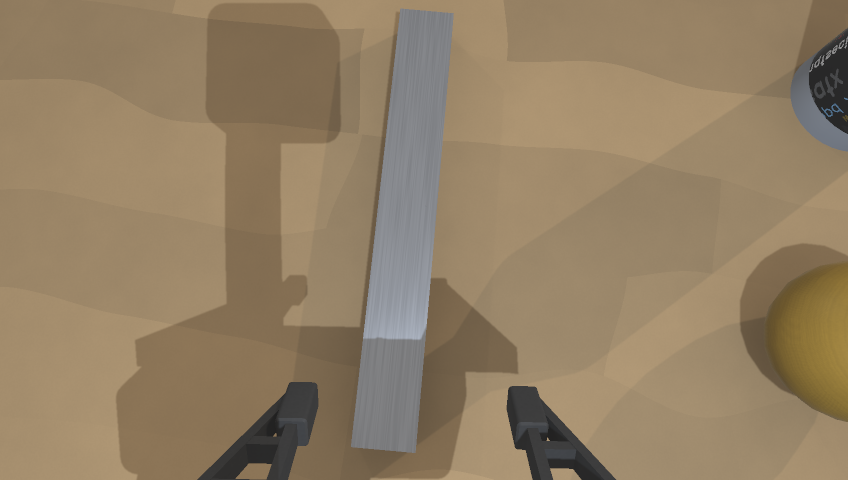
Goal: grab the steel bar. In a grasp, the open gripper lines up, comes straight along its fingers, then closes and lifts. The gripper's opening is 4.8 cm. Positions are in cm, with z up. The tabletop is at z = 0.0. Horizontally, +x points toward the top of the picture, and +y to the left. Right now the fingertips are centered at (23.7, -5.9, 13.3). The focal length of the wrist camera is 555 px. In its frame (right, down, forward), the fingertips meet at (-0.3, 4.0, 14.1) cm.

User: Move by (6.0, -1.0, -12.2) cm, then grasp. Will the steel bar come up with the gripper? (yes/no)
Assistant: no
